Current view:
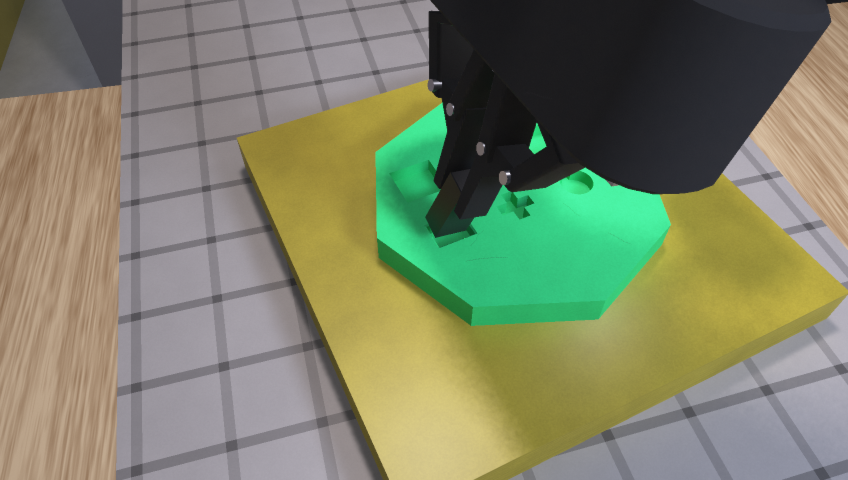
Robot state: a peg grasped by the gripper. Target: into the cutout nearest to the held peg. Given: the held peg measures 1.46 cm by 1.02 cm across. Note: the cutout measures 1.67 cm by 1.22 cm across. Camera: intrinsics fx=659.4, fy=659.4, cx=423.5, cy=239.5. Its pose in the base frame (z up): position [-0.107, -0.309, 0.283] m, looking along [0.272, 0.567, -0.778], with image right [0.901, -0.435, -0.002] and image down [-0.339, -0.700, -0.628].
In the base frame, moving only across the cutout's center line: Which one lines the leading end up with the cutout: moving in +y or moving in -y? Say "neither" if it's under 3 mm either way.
neither

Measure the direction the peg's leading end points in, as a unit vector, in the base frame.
[-0.22, 0.23, -0.95]

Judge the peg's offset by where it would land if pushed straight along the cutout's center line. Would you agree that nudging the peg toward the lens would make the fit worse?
Yes

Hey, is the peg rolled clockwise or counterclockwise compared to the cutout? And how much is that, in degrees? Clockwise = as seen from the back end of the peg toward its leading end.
0.0°

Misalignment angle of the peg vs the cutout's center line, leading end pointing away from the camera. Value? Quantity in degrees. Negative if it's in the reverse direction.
5.7

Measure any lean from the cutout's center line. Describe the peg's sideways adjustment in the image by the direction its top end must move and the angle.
Left, 18.0°

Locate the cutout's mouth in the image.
(450, 229)

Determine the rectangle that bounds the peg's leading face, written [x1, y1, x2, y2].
[424, 210, 465, 238]

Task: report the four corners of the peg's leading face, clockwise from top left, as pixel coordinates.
(424, 217), (455, 210), (465, 231), (434, 238)

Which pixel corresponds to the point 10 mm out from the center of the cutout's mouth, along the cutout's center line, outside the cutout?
(451, 213)

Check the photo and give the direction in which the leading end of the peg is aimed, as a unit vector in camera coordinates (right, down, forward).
[-0.30, 0.51, 0.81]

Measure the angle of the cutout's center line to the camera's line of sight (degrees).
39.9

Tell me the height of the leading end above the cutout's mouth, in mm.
5

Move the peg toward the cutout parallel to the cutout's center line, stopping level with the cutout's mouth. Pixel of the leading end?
(444, 231)
